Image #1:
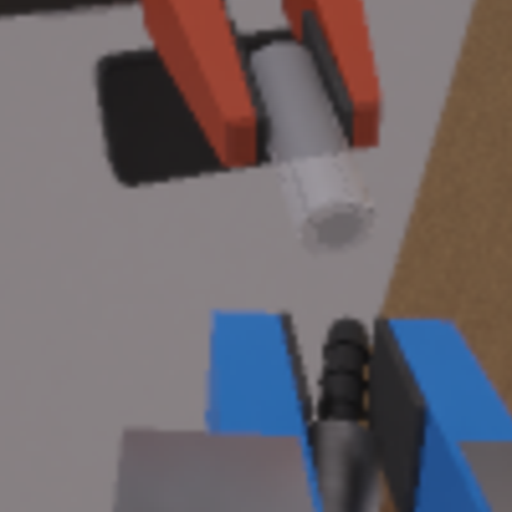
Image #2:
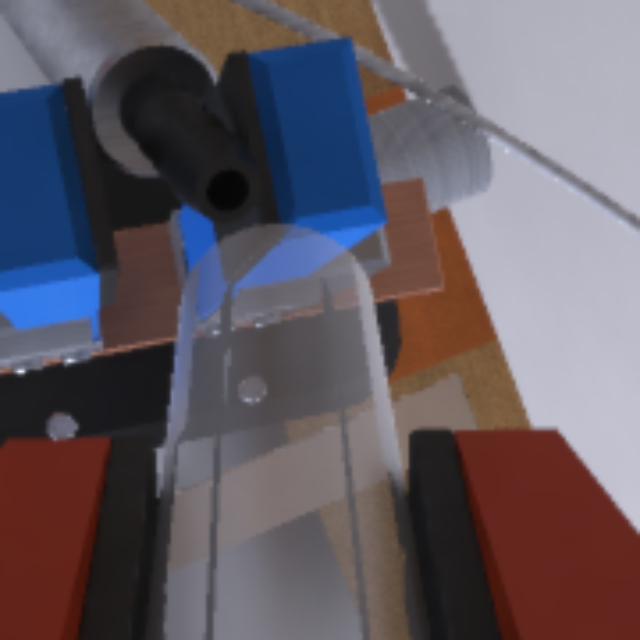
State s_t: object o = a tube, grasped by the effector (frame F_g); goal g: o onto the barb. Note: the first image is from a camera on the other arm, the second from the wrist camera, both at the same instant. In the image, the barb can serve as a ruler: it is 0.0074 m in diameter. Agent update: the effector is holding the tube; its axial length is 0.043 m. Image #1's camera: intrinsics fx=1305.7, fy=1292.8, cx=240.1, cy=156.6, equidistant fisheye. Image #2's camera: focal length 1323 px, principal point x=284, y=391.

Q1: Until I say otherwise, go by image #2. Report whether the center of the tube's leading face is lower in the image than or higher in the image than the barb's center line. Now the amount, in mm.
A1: Lower, 0.5 mm

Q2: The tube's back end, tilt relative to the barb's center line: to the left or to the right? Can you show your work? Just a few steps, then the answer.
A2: Leading end at x=277, y=311
30 mm back along its center line: x=285, y=589
If it were straight, that would be at x=479, y=564
The difference has a component of 185.3 px to the left
At about 18.8 px/mm, that's 185.3 / 18.8 = 9.9 mm
Its back end leans asin(9.9 / 30) = 19° that way, so its leading end points to the right
Final answer: Left

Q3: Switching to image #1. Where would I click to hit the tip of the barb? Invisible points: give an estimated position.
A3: x=348, y=329

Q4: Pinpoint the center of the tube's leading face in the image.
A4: x=337, y=229

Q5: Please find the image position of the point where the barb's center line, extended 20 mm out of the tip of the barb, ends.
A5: x=357, y=237

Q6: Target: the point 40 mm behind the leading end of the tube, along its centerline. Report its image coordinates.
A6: x=282, y=80

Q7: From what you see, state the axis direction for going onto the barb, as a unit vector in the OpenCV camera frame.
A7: [-0.13, 0.67, -0.73]

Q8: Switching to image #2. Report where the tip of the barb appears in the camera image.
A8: x=227, y=190

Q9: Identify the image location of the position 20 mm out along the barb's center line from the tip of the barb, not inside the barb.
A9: x=316, y=291

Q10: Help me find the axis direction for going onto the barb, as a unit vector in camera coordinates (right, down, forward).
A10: [-0.35, -0.48, 0.81]

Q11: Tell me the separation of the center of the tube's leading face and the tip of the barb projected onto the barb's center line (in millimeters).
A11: 21.1 mm

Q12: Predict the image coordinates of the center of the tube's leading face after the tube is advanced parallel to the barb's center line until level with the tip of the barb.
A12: x=189, y=201

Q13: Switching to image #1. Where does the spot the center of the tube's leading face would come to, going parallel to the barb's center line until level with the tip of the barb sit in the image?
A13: x=326, y=326

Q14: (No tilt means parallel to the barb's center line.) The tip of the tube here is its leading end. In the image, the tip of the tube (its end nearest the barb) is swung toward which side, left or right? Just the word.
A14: right
